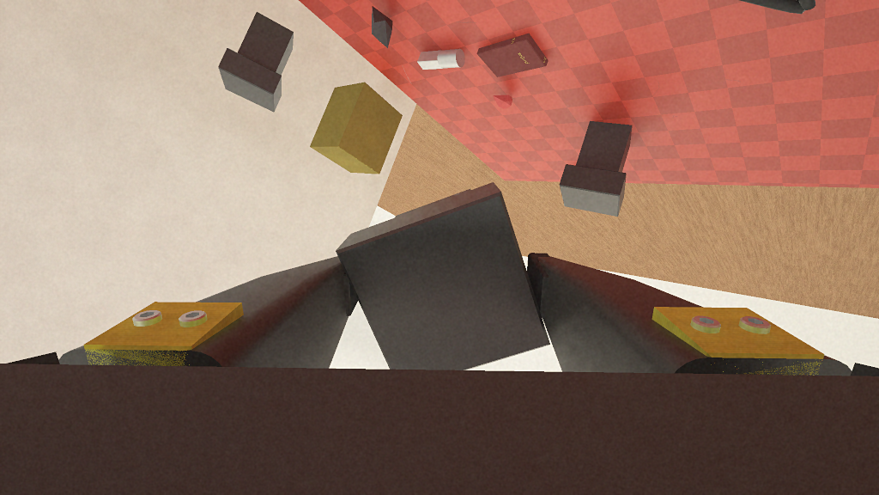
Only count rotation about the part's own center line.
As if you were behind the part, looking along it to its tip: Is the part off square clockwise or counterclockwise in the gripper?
Counterclockwise
